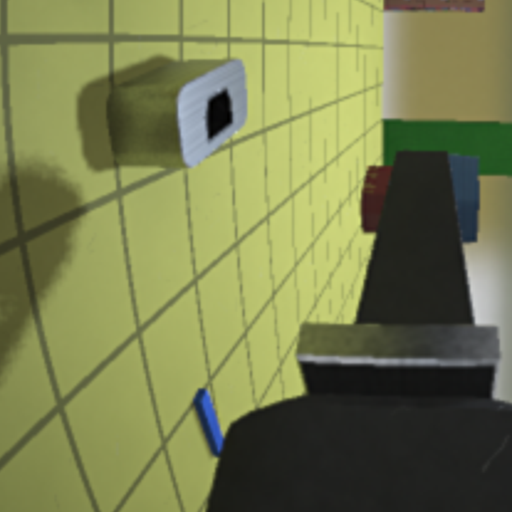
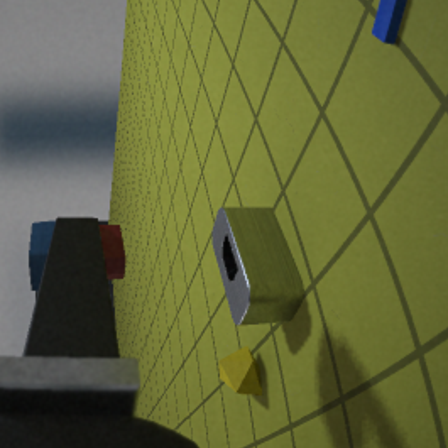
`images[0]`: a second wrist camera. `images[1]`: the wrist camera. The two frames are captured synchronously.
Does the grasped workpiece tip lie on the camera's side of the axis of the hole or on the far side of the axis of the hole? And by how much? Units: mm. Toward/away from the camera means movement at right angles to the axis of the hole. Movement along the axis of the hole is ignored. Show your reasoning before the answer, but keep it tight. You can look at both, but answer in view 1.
View 1: tip at (365, 195), hole at (219, 112)
View 2: tip at (122, 253), hole at (228, 259)
Let g be the gap along the axis, d the offset away from view 1's camera, and s the offset downward in view 1
s ≈ 28.2 mm
In view 1 it looks 49.1 mm out along the axis: 0.92 g + 0.4 d - 0.03 s = 49.1
In view 2 it looks -4.0 mm across the axis (down is positive): -0.94 d - 0.35 s = -4.0
Solving: g = 57.0 mm, d = -6.2 mm
Answer: camera's side, 6.2 mm
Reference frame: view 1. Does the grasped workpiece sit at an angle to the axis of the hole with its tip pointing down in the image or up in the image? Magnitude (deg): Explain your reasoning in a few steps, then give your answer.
Tip at (365, 195)
30 mm back along its center line: (454, 198)
If it were straight, that would be at (454, 198)
The difference has a component of 0.0 px up in the image
At about 2.97 px/mm, that's 0.0 / 2.97 = 0.0 mm
Its rear end leans asin(0.0 / 30) = 0° that way
Answer: 0°
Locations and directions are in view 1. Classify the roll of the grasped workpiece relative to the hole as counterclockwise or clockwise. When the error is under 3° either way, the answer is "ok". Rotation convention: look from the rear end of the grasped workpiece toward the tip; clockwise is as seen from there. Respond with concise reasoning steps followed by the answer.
Across its tip, its midline runs from (364, 178) to (367, 211)
Matched to the hole, that would run from (365, 176) to (366, 214)
So it's rolled about 13° counterclockwise
Answer: counterclockwise
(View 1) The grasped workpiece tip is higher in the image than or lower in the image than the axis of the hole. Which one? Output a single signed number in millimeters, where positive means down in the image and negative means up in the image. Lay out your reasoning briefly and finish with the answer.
Tip at (365, 195), hole at (219, 112)
Gap along the axis ≈ 57.2 mm
Pushed straight in, it lands at (210, 190)
Its miss has a component of 77.7 px down in the image
Scale that way ≈ 2.75 px/mm
Offset = 77.7 / 2.75 = 28.3 mm
Answer: 28.3
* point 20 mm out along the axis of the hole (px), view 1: (269, 112)
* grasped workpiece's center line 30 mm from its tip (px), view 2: (50, 255)
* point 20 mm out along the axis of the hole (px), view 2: (190, 261)
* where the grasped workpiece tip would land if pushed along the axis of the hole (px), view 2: (249, 249)
